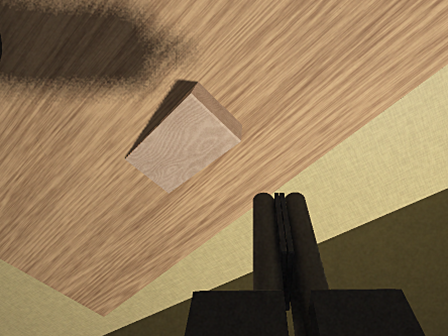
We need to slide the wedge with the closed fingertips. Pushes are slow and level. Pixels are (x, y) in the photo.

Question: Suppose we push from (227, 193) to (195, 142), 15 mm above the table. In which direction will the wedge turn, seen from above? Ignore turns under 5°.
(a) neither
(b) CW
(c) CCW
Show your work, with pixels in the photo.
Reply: In the photo, it goes mostly up.
The center of mass is at (190, 136).
The push's line passes through the center of mass.
Pushing up, through the center of mass, slides it with almost no turn.
Answer: a
